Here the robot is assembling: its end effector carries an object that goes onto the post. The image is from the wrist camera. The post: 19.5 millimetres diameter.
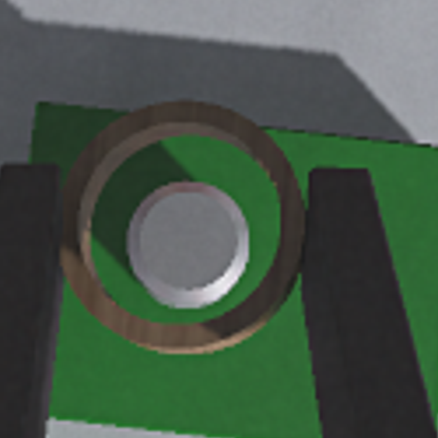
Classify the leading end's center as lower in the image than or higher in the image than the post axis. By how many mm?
lower, 0.5 mm
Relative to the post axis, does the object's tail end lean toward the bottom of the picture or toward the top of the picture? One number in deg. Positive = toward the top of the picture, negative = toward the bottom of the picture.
5
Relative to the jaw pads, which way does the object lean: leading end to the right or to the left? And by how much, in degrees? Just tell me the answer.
right, 10°
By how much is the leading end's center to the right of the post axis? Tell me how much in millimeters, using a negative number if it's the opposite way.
-0.8
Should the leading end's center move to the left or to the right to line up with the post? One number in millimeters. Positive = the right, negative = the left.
0.8
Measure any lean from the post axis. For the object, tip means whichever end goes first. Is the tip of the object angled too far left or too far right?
Too far right
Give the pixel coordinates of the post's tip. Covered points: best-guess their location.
(188, 240)
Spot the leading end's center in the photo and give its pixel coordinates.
(186, 231)
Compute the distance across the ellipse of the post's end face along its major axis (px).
98 px
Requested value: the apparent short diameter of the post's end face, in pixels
97 px
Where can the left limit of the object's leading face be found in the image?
(68, 235)
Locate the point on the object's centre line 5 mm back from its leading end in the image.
(180, 224)
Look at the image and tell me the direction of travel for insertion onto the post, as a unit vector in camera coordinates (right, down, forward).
[0.00, 0.24, 0.97]
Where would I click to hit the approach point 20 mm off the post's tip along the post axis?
(192, 226)
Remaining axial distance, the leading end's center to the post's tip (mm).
Can't tell exactly from nearly end-on: probably 14 to 36 mm. A look from the side would help.
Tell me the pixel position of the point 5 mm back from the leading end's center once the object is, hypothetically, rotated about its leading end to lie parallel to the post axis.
(187, 227)
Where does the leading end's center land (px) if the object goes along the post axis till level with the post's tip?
(183, 243)
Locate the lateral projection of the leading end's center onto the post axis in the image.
(191, 227)
